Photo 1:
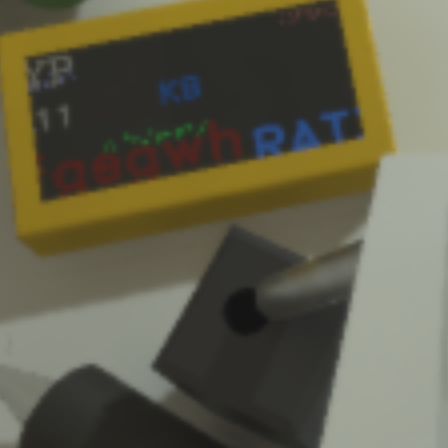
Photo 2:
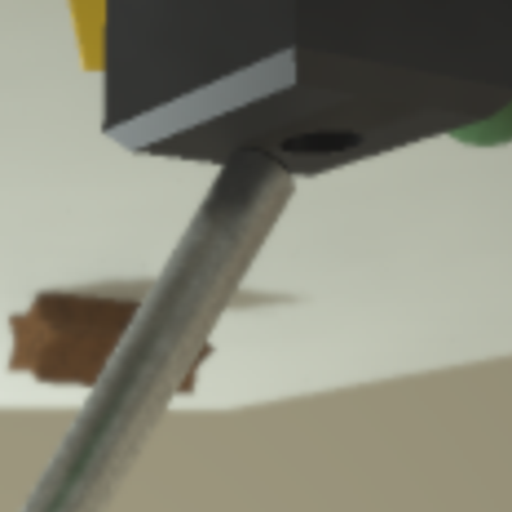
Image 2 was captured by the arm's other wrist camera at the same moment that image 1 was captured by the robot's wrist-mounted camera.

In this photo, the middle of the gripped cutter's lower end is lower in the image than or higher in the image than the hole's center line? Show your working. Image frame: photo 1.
Leading end at [275, 298], hole at [246, 311]
Gap along the axis ≈ 1.5 mm
Pushed straight in, it lands at [277, 301]
Its miss has a component of 10.3 px up in the image
Scale that way ≈ 6.57 px/mm
Offset = 10.3 / 6.57 = 1.6 mm
So: Higher

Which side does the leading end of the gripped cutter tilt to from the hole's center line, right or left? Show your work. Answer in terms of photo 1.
Leading end at [275, 298]
20 mm back along its center line: [329, 278]
If it were straight, that would be at [248, 259]
The difference has a component of 78.5 px right
At about 7.57 px/mm, that's 78.5 / 7.57 = 10.4 mm
Its back end leans asin(10.4 / 20) = 31° that way, so its leading end points left
So: Left

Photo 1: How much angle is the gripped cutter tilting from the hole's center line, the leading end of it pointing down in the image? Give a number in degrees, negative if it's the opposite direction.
-5
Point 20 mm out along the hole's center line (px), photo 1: [216, 273]
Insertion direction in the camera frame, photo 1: [-0.01, 0.30, 0.95]
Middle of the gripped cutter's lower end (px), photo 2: [265, 167]
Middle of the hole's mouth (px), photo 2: [321, 142]
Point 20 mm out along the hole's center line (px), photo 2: [308, 385]
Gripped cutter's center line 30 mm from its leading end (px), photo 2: [89, 467]
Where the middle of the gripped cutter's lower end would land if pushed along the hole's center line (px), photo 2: [266, 147]

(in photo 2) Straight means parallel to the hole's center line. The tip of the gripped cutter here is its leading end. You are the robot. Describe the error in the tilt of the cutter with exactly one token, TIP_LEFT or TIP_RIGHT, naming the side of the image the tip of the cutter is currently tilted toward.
TIP_RIGHT

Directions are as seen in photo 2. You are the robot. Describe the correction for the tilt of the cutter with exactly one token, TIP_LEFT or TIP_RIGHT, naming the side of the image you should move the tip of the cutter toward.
TIP_LEFT

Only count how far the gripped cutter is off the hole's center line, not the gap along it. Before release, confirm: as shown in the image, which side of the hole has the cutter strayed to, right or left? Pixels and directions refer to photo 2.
Left

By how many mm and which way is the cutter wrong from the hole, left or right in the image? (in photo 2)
4.7 mm left
